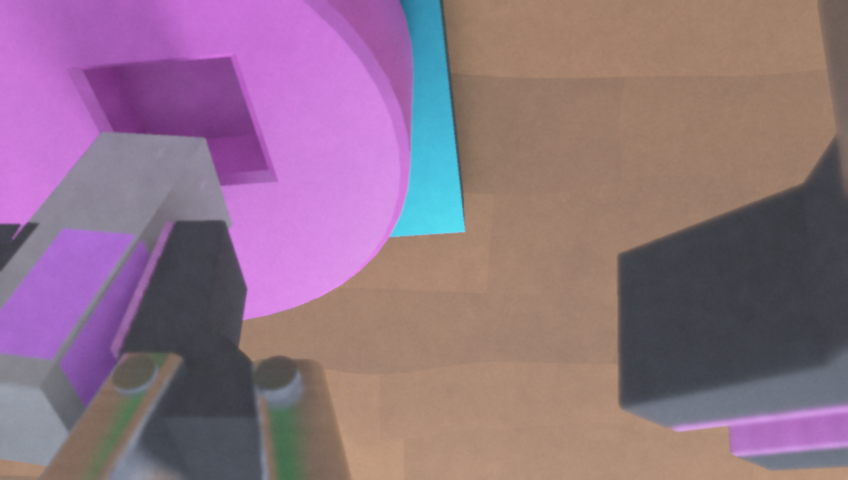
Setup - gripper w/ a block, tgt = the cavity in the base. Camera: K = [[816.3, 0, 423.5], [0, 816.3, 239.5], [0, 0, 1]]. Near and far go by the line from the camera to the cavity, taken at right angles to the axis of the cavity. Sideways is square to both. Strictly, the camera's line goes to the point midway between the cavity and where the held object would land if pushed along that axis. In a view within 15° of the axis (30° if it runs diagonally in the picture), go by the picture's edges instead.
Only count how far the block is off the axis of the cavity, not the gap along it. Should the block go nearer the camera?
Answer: Yes

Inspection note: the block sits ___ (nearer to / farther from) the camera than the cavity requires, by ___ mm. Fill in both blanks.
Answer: Farther from, 6 mm

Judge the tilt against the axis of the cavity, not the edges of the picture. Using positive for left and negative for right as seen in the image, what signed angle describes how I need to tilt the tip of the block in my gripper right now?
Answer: 12°
